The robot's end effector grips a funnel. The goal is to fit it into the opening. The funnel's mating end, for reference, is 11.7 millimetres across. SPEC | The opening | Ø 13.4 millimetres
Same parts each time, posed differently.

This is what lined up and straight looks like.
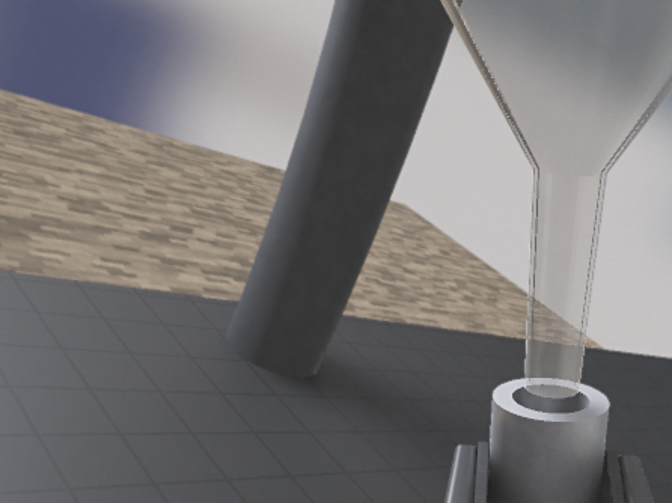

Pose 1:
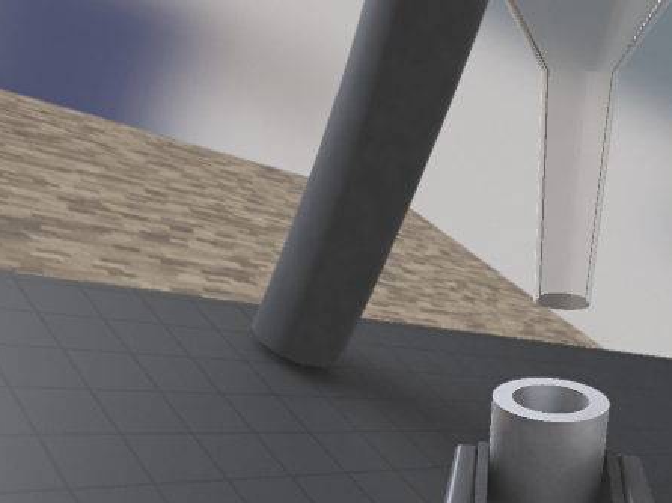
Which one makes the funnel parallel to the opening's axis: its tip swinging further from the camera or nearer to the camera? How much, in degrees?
1° further
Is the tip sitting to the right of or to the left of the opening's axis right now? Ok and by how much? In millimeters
0.6 mm right
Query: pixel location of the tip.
[562, 302]

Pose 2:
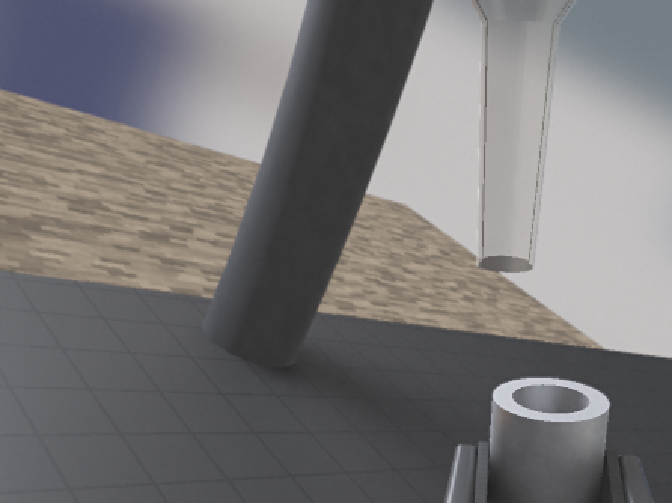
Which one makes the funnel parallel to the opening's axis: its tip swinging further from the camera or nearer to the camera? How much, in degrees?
0°
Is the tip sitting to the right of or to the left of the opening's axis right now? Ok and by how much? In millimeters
9.2 mm left
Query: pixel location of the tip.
[505, 265]

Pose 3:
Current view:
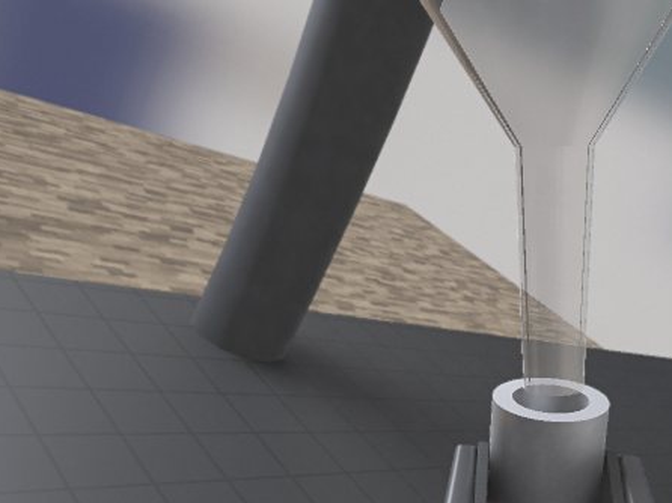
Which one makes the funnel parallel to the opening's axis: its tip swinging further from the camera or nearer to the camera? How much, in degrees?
5° further
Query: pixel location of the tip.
[553, 387]

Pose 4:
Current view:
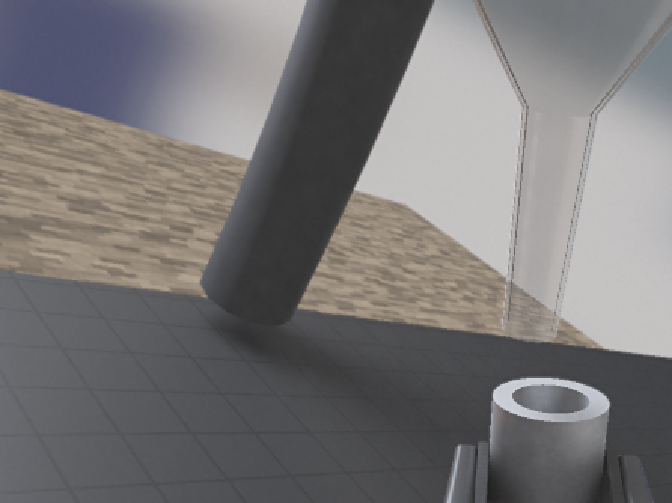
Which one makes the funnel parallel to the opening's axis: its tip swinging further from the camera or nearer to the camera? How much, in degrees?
4° nearer
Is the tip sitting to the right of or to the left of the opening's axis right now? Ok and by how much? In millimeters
4.6 mm left
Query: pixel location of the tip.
[529, 331]

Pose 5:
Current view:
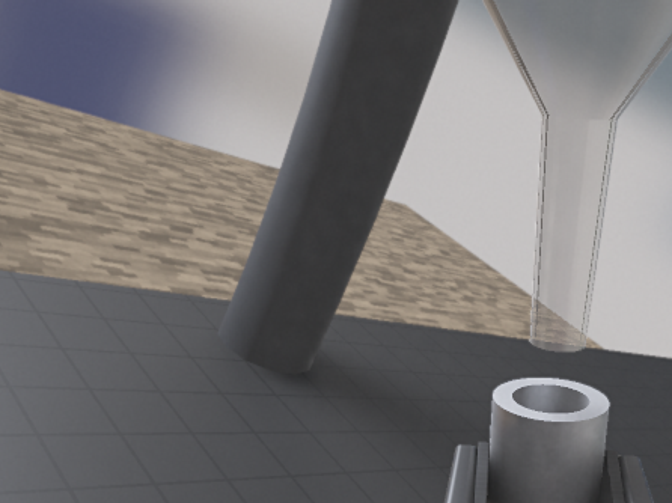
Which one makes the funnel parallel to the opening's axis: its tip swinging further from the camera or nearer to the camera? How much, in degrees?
0°
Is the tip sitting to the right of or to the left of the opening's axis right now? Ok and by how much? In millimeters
0.4 mm right
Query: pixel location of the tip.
[557, 342]

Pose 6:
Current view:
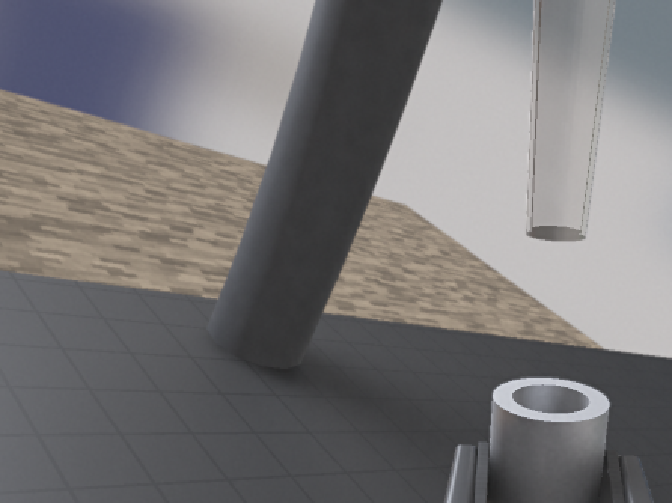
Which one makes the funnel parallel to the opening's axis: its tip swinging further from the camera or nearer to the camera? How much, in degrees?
0°
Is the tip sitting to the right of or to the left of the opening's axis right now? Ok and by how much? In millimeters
1.4 mm left
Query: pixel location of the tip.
[555, 235]

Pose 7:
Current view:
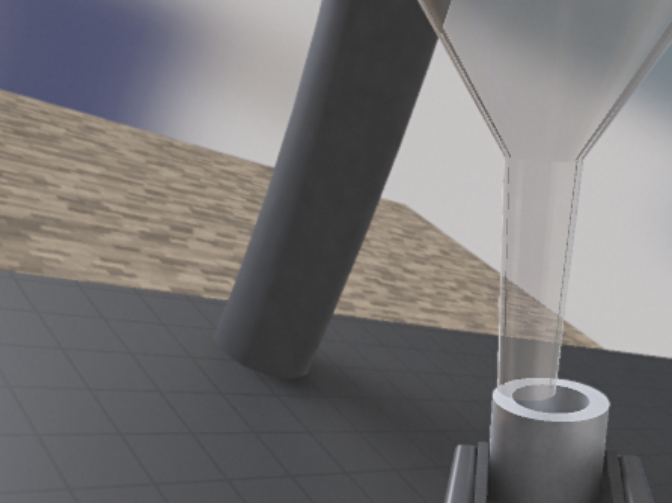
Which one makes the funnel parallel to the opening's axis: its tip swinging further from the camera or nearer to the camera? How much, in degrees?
0°
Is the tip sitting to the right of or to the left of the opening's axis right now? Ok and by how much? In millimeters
4.1 mm left
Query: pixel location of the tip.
[526, 389]
